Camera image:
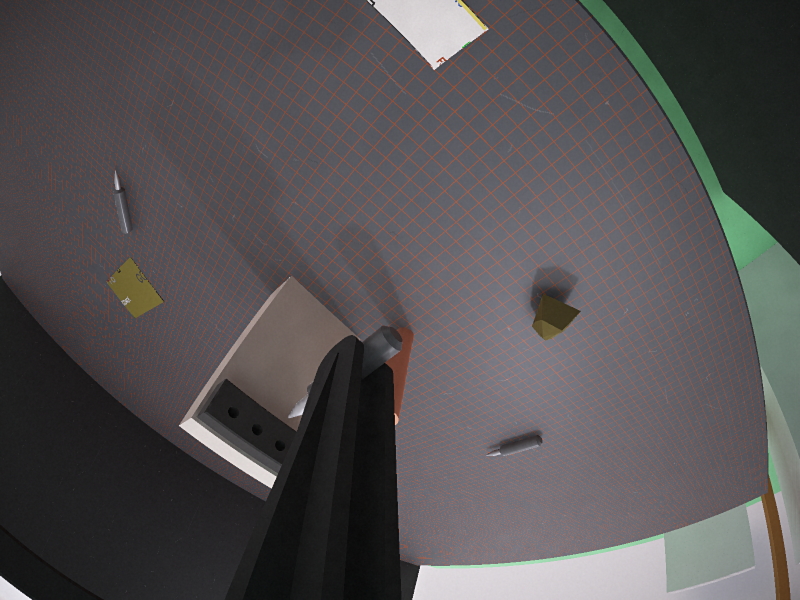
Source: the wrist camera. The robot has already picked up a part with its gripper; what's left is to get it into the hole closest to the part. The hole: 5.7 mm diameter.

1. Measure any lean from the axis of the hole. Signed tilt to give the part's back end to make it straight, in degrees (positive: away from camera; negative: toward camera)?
-16°
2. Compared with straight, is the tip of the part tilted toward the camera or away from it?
The tip is tilted 16° toward the camera.
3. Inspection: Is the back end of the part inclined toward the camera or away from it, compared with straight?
The back end is inclined 16° away from the camera.
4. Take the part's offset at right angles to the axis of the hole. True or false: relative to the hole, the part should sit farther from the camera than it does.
True
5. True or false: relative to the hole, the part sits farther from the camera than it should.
False
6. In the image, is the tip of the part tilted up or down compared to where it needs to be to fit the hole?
down
